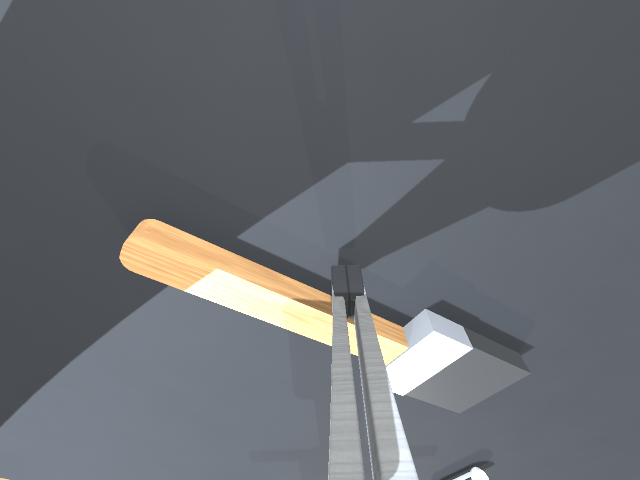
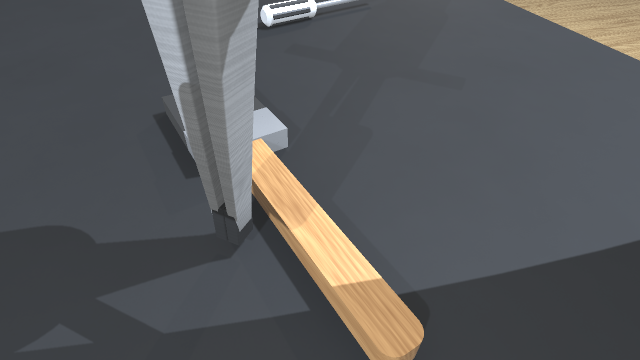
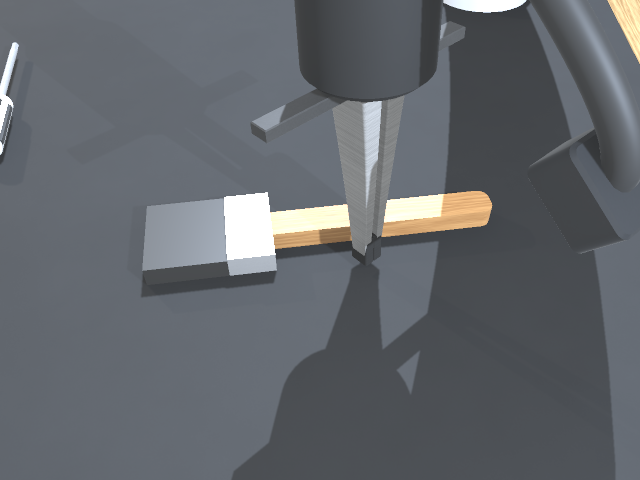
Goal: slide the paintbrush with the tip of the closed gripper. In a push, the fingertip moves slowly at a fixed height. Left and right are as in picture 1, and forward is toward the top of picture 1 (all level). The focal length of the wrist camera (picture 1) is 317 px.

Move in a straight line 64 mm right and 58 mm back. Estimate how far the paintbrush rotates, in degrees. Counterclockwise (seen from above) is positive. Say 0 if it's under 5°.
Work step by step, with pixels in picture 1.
The push goes from (345, 274) to (462, 355).
In picture 1, it goes mostly right.
The center of mass is at (385, 343).
The push's line passes above the center of mass.
Pushing right, above the center of mass, turns it clockwise.
Answer: -13
